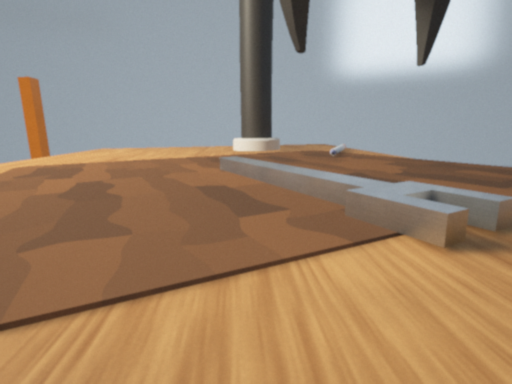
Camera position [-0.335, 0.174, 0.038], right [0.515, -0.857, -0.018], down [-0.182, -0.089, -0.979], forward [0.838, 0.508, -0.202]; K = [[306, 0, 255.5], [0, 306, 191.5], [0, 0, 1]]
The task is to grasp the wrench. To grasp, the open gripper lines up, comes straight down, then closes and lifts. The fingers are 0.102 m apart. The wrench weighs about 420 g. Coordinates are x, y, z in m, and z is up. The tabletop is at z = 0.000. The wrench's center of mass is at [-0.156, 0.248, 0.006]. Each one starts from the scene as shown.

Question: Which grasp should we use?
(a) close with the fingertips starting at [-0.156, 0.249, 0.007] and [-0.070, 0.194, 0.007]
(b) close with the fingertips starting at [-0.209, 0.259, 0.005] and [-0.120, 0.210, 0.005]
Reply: (b)

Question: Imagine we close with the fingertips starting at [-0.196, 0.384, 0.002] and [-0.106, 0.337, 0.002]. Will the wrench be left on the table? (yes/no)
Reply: yes

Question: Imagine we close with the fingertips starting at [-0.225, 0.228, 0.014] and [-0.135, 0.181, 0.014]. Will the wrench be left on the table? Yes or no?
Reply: Yes

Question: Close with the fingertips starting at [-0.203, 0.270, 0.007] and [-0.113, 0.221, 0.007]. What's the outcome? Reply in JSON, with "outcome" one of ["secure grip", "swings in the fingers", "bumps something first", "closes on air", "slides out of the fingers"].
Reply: {"outcome": "secure grip"}

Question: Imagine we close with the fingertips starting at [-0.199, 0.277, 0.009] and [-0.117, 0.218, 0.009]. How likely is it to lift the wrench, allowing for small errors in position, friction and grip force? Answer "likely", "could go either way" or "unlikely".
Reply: could go either way

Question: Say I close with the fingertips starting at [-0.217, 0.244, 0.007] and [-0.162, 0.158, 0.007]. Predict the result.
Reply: It swings in the fingers, since they grip too far from its center of mass.

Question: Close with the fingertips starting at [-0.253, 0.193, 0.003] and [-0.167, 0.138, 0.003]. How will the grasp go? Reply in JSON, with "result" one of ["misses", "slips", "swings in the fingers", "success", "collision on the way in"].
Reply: {"result": "swings in the fingers"}

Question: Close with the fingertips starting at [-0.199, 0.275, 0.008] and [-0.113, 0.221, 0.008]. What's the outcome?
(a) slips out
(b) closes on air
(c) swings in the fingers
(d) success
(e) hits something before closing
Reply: d

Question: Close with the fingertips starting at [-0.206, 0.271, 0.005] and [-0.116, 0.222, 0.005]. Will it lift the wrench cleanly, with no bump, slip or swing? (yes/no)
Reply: yes
